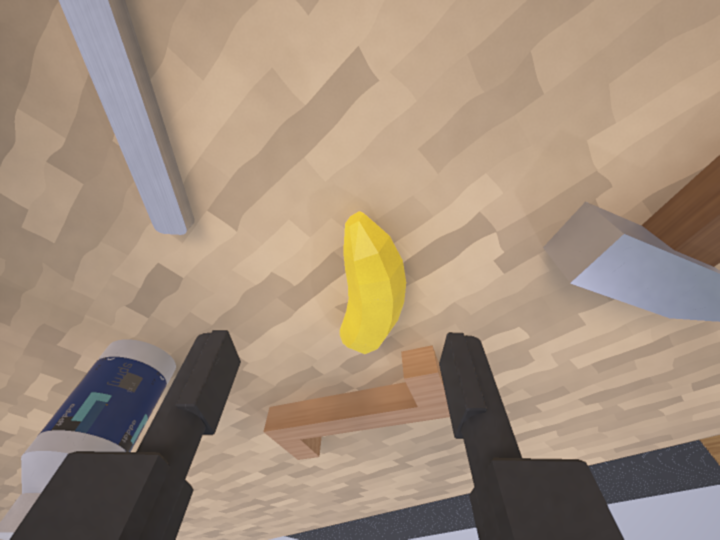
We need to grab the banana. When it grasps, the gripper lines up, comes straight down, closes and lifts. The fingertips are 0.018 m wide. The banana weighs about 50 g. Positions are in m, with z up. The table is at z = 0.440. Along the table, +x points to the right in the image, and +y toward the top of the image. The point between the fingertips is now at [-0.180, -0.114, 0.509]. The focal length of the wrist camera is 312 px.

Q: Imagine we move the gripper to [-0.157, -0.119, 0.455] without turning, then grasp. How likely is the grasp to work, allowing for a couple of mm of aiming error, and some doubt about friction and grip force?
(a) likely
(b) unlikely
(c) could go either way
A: c

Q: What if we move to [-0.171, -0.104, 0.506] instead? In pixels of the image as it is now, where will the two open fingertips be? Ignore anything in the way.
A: [255, 323] and [468, 325]

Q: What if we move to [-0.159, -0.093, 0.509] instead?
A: [280, 310] and [513, 312]

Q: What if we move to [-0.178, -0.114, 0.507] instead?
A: [242, 343] and [446, 345]
